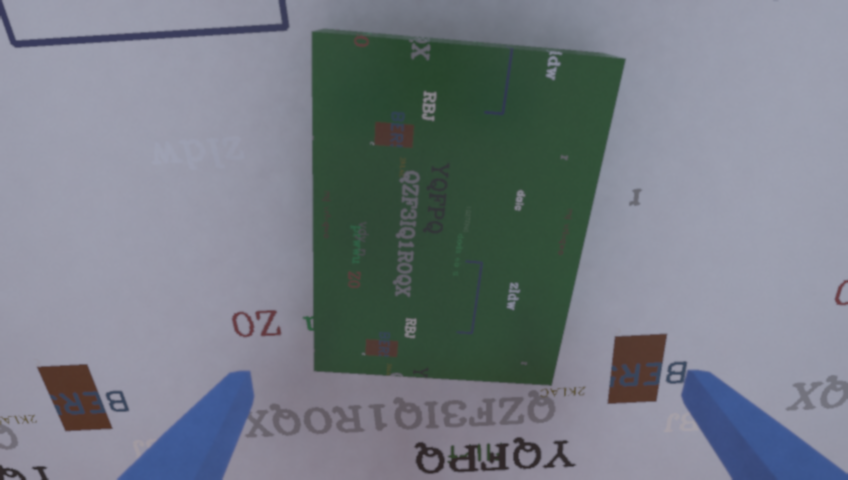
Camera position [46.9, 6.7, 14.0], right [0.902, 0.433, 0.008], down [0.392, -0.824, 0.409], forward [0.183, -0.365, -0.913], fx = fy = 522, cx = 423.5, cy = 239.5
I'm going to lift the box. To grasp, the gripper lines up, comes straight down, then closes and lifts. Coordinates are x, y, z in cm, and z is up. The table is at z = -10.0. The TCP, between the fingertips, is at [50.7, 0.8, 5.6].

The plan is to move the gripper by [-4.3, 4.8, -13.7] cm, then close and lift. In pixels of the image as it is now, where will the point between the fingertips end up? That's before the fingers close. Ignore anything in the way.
[399, 28]

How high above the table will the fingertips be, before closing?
1.9 cm

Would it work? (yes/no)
no

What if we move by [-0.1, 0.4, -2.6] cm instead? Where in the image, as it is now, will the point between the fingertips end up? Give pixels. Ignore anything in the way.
[462, 300]

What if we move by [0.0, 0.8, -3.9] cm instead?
[469, 264]

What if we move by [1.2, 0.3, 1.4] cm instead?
[541, 446]
